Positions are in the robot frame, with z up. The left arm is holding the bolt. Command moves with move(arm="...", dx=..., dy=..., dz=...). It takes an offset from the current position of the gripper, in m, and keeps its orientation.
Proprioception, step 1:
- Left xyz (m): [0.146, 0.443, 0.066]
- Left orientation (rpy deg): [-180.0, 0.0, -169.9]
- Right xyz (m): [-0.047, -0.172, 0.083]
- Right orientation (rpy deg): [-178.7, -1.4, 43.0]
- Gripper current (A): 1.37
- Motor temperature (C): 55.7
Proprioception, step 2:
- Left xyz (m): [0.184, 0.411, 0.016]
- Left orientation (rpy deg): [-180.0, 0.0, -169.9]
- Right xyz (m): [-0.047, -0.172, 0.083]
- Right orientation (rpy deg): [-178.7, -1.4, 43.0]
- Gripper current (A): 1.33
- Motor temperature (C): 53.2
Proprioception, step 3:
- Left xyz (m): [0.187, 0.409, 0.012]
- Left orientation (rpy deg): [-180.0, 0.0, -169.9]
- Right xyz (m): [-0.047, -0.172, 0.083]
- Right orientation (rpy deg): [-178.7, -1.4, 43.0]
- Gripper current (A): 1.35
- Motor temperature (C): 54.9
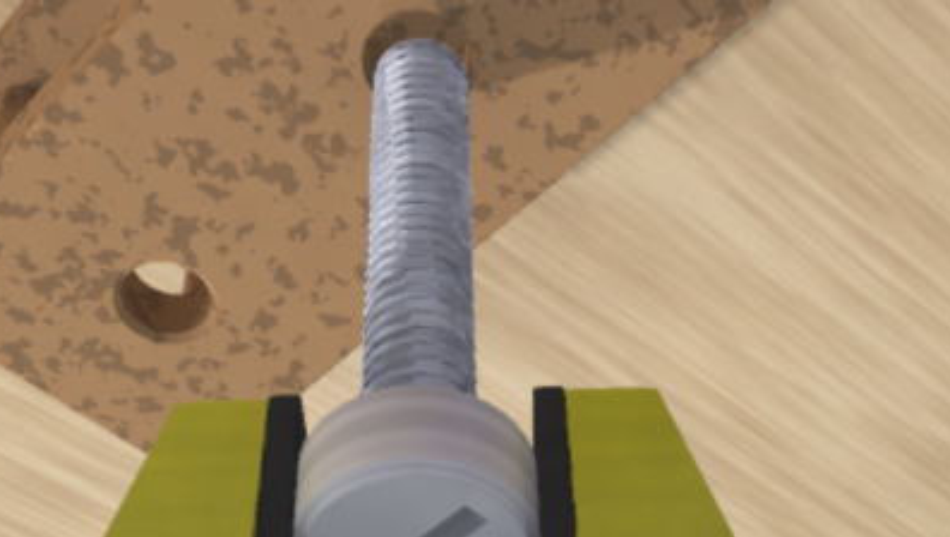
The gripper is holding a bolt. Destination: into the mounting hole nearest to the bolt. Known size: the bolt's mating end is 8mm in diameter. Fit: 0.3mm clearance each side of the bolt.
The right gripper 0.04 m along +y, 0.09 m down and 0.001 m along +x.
move(arm="right", dx=0.001, dy=0.040, dz=-0.090)
